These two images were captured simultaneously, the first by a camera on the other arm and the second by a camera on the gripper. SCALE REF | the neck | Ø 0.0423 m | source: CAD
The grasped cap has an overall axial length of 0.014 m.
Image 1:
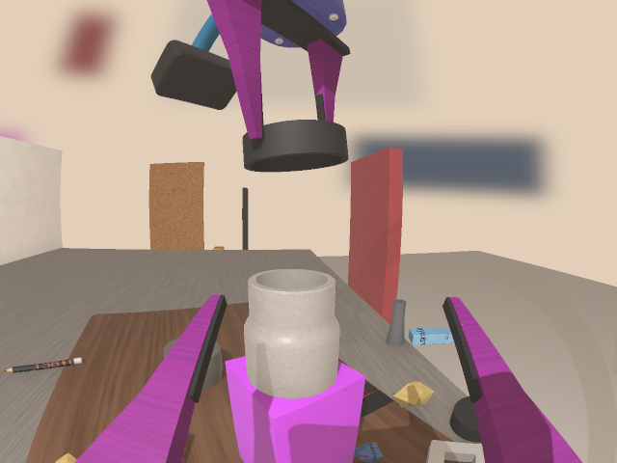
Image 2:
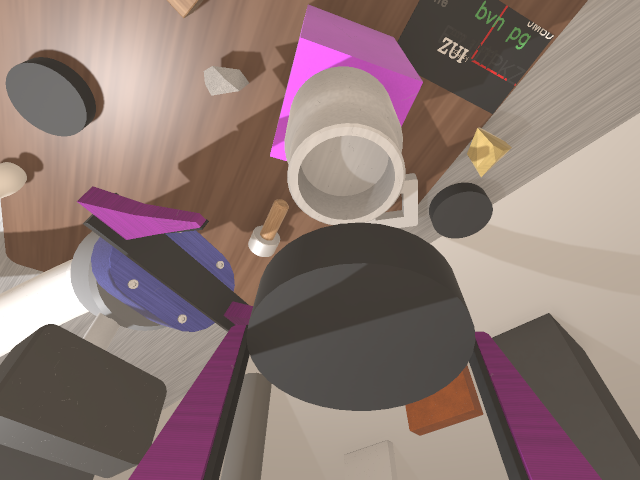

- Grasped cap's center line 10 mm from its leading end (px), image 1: (294, 143)
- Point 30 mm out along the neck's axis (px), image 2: (350, 235)
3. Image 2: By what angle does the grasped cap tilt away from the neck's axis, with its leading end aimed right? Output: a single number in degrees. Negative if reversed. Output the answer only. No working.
2
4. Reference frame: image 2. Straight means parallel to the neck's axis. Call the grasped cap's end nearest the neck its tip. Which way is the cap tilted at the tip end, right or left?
Right
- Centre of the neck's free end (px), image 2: (346, 181)
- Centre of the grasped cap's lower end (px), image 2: (356, 304)
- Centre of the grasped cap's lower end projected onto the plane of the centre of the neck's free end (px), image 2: (346, 186)
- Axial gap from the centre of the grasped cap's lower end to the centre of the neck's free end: 54.2 mm
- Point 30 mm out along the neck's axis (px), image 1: (292, 216)
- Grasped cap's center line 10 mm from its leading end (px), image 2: (357, 336)
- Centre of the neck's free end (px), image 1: (291, 278)
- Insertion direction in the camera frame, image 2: [0.01, -0.65, 0.76]
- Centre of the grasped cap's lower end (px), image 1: (296, 164)
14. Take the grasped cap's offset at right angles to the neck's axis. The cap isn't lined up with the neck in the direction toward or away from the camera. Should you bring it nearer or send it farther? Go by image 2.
Nearer
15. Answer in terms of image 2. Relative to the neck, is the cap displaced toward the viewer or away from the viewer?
Away from the viewer
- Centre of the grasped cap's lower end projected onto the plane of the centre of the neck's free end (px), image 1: (295, 279)
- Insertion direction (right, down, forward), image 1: [-0.01, 0.99, 0.10]
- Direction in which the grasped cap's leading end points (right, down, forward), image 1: [0.08, 0.99, 0.08]
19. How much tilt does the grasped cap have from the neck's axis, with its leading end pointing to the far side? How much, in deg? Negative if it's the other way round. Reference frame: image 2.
6
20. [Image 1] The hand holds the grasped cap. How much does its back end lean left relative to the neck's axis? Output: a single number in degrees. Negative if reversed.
6
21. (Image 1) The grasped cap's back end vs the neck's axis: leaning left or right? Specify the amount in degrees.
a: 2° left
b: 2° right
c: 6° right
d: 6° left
d
